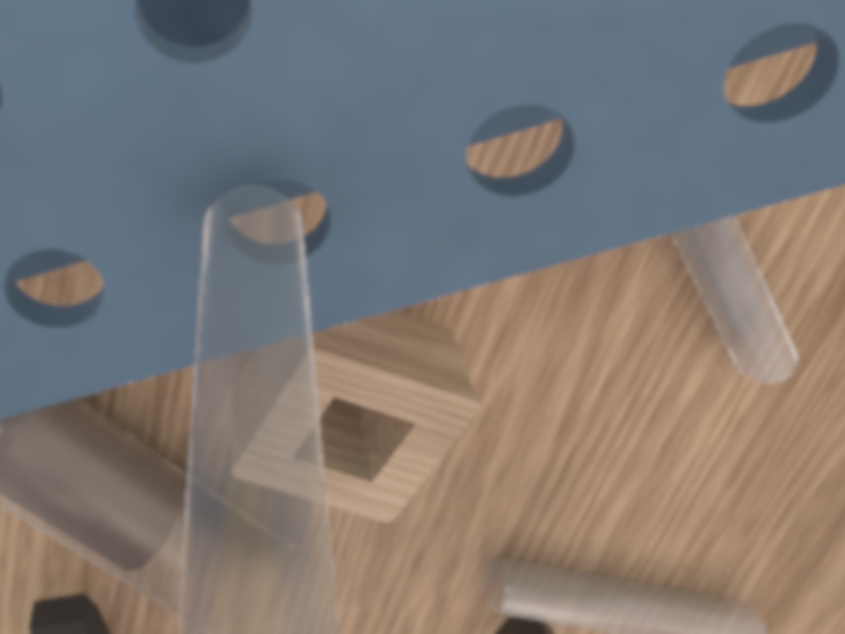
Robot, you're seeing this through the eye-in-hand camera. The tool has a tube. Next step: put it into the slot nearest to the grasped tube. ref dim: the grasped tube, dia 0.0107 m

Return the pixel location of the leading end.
(252, 221)

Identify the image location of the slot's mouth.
(278, 223)

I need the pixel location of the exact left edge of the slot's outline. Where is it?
(227, 227)

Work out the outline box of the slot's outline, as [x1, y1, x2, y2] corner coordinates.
[227, 179, 330, 264]

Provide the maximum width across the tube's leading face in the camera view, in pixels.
87 px

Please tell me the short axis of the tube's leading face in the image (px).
69 px

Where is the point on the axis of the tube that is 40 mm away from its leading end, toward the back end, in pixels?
(257, 576)

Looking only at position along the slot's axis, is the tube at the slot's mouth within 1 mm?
no

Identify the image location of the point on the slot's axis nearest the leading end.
(280, 239)

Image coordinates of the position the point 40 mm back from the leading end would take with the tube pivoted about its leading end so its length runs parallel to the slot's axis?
(279, 564)

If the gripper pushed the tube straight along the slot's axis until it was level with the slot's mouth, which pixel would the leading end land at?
(251, 204)

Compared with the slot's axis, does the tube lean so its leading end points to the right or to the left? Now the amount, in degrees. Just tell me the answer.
right, 2°

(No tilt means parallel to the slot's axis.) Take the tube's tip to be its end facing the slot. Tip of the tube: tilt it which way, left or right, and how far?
2° to the left

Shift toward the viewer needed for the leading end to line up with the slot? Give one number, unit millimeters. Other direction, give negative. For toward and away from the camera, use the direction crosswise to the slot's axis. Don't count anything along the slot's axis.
-2.9

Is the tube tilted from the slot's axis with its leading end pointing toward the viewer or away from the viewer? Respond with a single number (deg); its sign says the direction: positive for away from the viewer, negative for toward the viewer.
-2

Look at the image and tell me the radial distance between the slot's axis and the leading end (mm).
4.1 mm
